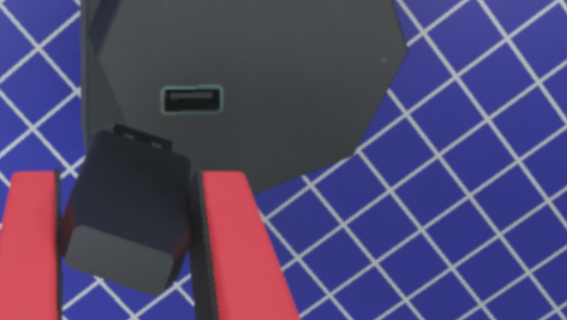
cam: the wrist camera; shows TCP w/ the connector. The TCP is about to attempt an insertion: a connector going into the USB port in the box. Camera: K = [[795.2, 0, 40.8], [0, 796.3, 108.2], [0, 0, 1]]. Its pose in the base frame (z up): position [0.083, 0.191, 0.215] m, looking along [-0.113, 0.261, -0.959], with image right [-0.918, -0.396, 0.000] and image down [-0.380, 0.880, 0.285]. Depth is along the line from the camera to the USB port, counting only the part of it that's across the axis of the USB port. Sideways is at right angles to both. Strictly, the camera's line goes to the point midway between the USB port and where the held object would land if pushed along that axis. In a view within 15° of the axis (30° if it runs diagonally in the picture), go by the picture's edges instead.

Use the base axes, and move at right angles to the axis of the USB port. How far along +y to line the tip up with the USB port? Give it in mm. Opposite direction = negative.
-6.7
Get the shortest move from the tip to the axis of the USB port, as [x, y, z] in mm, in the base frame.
[-13.2, -6.7, 0.0]
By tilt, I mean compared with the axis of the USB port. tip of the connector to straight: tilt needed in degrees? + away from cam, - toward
-5°
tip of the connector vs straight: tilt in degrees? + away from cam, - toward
+5°
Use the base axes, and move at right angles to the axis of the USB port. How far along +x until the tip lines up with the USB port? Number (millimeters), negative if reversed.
-13.2
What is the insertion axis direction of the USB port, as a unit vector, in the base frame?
[0.00, 0.00, -1.00]
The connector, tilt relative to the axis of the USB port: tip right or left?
Right
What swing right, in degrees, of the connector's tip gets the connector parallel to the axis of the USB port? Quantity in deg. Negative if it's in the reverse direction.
-9
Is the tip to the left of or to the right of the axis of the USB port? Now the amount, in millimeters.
13.5 mm left
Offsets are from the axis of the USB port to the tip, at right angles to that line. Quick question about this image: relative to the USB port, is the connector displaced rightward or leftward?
It's displaced leftward.
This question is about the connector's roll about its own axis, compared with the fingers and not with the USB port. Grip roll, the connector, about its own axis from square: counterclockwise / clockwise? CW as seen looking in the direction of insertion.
Clockwise
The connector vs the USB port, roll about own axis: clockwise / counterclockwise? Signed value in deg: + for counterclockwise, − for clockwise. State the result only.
-17
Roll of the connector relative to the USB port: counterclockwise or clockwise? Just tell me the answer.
Clockwise
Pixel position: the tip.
[140, 142]
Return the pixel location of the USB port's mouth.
[191, 100]
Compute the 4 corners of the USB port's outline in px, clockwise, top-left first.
[164, 89], [220, 88], [219, 110], [163, 111]
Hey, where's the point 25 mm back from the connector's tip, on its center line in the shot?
[131, 189]
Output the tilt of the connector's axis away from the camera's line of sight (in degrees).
19
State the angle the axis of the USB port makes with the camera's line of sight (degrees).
19
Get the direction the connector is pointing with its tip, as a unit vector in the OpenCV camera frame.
[0.18, -0.28, 0.94]
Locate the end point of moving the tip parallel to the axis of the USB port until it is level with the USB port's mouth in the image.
[126, 104]
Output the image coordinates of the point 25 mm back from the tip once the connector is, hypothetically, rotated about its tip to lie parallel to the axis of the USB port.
[159, 191]
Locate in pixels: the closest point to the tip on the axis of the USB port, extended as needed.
[216, 137]
